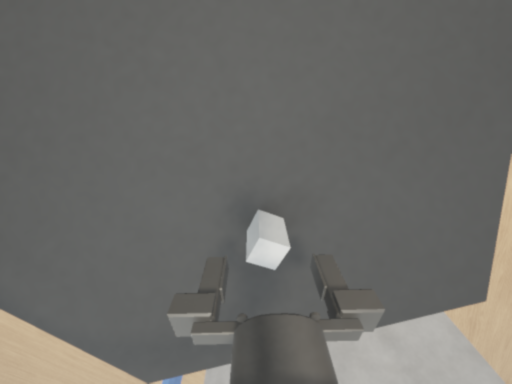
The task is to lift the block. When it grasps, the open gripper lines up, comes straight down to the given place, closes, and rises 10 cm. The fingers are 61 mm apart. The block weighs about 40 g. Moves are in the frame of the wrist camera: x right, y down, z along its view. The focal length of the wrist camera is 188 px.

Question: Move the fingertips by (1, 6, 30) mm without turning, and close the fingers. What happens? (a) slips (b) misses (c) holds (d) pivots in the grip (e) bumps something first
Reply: b

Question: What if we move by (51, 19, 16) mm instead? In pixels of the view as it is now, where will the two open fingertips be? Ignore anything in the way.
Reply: (292, 277) and (366, 276)

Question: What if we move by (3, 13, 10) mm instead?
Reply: (234, 274) and (311, 272)

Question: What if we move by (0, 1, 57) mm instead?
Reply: (236, 242) and (295, 240)

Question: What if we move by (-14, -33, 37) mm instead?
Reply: (219, 211) and (284, 210)

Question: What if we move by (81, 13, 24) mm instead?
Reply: (326, 266) and (396, 264)

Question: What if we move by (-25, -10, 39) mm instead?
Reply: (207, 235) and (272, 234)

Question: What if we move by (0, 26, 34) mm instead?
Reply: (233, 277) and (300, 275)

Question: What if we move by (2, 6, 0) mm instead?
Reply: (231, 269) and (314, 268)
